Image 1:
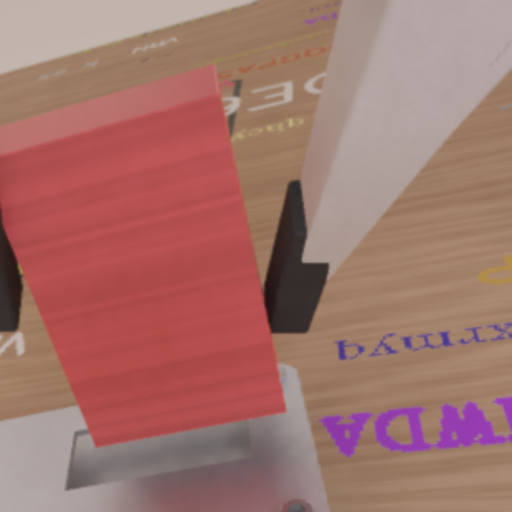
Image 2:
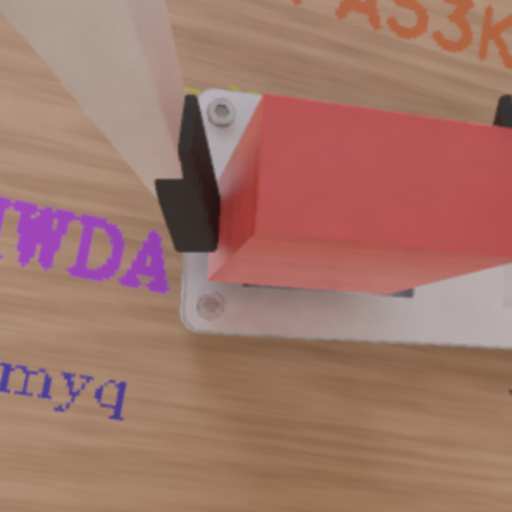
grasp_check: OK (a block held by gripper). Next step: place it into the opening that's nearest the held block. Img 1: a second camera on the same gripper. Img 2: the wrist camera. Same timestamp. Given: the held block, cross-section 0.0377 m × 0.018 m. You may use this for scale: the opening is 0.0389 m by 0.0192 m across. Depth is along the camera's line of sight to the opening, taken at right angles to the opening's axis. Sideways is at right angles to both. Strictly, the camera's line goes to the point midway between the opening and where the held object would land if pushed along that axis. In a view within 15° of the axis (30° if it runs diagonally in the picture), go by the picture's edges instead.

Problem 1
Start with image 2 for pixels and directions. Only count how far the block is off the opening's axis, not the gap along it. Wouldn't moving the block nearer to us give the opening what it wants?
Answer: No

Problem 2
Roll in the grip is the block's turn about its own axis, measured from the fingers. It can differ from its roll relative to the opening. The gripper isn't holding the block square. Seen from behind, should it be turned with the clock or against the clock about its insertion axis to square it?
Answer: It should be turned against the clock.

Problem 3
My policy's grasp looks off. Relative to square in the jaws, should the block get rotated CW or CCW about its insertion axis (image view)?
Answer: CCW
